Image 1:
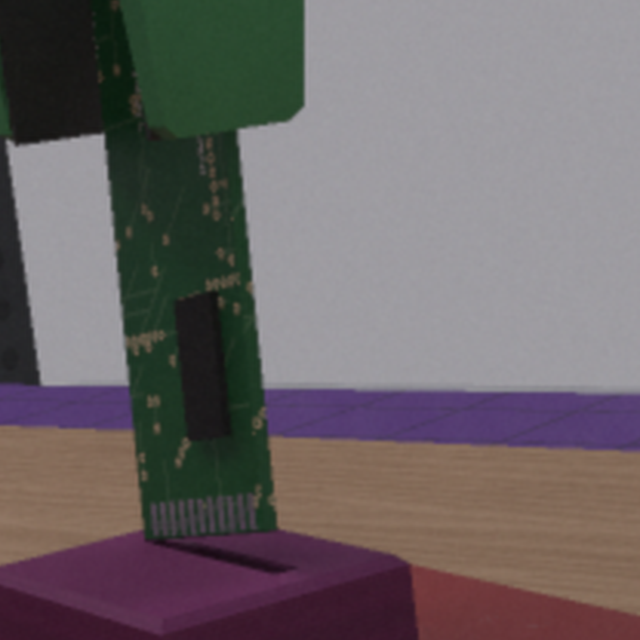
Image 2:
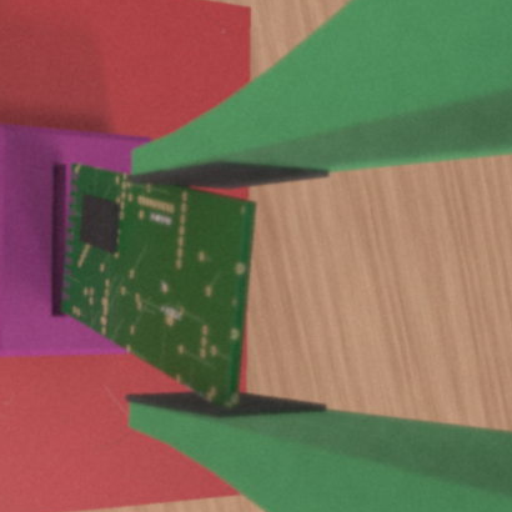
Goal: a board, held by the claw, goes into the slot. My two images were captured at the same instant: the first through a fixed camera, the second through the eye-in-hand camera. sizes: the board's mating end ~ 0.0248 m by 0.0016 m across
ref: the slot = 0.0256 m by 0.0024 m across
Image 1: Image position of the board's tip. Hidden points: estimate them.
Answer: [208, 536]

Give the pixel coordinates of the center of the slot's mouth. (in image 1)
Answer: [218, 554]

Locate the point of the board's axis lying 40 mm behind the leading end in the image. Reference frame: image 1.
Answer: [170, 155]

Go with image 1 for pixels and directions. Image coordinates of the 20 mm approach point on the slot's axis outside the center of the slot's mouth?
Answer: [193, 366]

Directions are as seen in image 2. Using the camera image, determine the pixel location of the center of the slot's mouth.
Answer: [59, 239]

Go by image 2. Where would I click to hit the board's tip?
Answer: [70, 237]

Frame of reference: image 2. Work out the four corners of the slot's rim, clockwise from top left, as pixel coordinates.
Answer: [53, 162], [67, 163], [65, 315], [52, 315]

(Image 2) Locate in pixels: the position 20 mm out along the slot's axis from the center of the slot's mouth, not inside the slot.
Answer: [114, 234]

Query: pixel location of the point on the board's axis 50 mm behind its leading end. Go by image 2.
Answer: [189, 286]

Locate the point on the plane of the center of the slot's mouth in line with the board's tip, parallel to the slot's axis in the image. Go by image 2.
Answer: [65, 238]

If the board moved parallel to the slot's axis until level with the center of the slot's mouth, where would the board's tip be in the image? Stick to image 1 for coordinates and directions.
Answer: [211, 556]

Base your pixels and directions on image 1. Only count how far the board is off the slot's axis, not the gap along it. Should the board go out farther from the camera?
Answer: Yes

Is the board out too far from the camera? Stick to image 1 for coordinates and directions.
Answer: No

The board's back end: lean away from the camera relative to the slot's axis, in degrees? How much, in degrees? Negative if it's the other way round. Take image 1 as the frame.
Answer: 12

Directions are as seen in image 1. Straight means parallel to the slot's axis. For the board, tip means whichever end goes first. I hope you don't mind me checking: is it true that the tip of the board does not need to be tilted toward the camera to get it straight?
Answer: Yes
